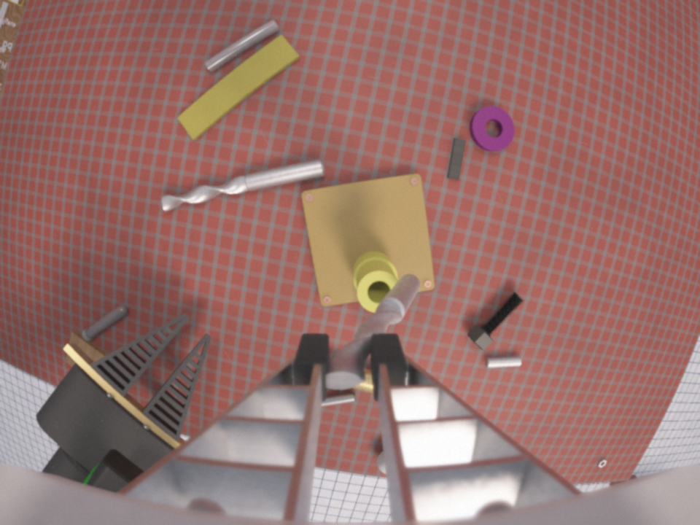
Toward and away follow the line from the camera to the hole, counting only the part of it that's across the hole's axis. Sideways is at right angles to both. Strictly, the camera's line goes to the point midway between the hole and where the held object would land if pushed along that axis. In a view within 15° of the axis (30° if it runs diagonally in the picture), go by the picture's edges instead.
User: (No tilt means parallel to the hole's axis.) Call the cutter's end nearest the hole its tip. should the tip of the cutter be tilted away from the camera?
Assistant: no
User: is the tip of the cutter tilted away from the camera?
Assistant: yes
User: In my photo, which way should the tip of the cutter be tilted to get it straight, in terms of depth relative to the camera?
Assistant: Toward the camera
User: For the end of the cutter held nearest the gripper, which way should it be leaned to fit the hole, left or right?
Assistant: right
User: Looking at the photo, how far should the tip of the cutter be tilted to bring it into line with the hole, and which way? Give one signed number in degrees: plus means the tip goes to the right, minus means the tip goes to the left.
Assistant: -15°
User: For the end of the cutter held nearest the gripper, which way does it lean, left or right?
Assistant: left
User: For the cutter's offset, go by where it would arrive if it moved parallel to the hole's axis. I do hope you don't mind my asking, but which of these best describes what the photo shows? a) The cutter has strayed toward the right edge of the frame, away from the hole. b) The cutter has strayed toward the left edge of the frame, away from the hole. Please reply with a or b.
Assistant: a
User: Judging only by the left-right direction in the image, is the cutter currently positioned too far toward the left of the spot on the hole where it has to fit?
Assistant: No
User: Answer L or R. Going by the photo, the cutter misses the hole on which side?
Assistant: R
